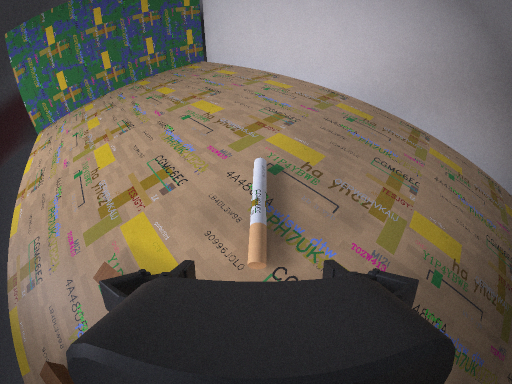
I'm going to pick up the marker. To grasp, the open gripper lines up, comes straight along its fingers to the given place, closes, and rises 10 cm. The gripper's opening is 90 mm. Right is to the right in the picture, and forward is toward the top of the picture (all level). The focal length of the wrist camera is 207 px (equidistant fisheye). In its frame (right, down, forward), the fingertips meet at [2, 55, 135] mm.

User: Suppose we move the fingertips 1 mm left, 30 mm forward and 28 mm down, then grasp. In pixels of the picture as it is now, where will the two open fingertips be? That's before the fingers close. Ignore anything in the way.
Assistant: [207, 251] and [307, 251]

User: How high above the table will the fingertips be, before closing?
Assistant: 9 mm

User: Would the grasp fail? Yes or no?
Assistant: No

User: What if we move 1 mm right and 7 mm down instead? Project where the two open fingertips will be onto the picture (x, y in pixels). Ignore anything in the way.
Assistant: [199, 274] and [321, 273]

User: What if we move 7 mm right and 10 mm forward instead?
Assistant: [205, 258] and [329, 257]
